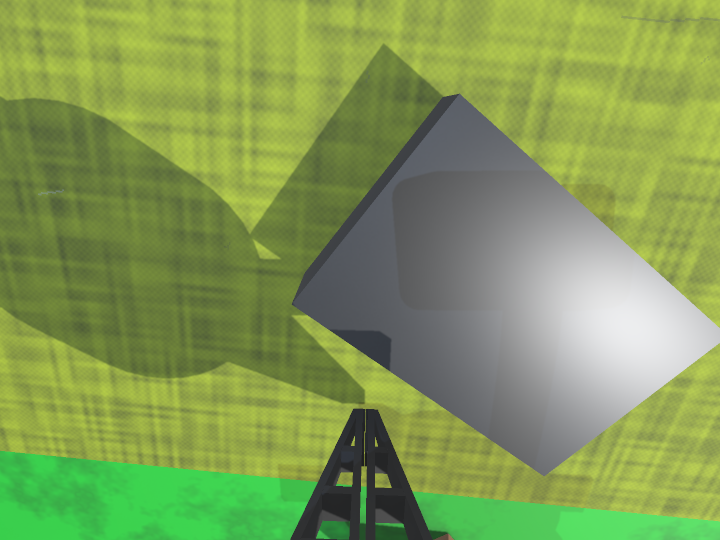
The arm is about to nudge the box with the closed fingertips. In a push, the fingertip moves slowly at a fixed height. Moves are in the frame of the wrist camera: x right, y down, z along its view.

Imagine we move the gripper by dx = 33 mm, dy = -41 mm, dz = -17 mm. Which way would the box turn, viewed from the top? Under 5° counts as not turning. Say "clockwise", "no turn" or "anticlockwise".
no turn

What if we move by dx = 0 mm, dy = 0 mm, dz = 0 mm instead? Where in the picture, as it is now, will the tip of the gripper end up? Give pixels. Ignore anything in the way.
(365, 414)

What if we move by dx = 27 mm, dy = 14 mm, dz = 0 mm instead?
(434, 451)

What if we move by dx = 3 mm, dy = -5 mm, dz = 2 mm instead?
(372, 402)

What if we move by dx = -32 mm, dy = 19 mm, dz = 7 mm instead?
(287, 455)
